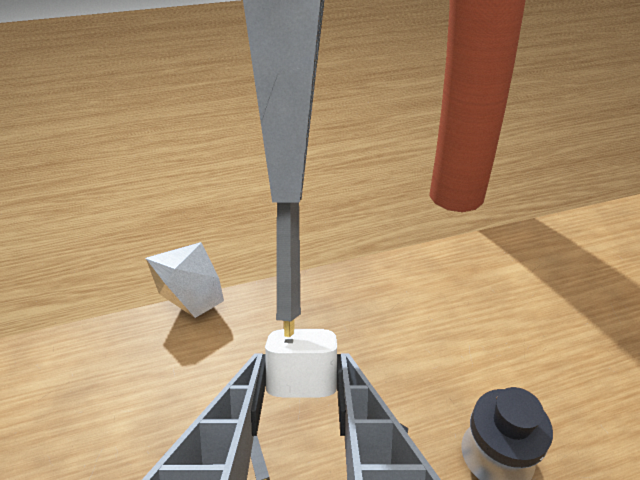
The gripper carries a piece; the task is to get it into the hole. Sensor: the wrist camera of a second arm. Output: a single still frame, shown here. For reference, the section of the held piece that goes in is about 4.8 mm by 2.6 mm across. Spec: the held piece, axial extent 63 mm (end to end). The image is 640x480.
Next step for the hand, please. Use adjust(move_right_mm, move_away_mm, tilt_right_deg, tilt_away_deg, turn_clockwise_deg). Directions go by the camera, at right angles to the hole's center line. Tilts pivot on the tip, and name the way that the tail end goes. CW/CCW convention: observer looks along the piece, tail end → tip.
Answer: adjust(0.0, 0.0, 0, -1, -17)
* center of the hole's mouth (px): (288, 340)
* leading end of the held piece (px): (288, 335)
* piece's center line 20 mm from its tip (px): (288, 279)
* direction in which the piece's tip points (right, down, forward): [0.00, 0.99, 0.10]
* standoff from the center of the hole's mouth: 2.0 mm
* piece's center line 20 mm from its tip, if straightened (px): (288, 279)
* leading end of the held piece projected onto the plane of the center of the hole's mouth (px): (288, 340)
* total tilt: 1°
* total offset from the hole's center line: 0.0 mm
